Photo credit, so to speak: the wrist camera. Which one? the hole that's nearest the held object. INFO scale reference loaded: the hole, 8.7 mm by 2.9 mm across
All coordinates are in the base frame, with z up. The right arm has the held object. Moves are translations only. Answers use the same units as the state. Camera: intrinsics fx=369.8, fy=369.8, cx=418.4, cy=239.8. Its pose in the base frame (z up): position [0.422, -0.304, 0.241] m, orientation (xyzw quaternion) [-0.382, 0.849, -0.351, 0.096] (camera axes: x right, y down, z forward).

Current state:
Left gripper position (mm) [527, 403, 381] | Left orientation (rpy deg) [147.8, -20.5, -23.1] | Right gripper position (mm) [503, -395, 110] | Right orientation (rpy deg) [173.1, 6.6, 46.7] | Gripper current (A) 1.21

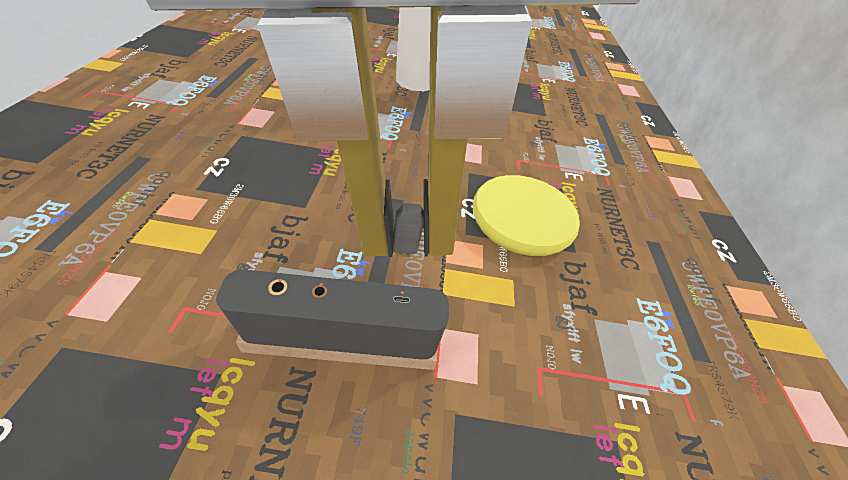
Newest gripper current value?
1.21 A
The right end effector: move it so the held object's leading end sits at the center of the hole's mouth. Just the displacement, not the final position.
[-4, 2, -35]
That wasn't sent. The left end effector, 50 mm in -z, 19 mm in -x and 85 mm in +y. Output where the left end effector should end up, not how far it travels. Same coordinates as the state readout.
[508, 488, 331]
